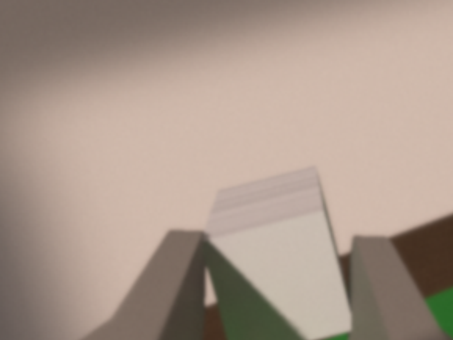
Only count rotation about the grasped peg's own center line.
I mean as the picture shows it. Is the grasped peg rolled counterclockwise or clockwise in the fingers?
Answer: Counterclockwise
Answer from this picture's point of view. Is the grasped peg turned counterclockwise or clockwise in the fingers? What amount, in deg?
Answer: Counterclockwise, 16°
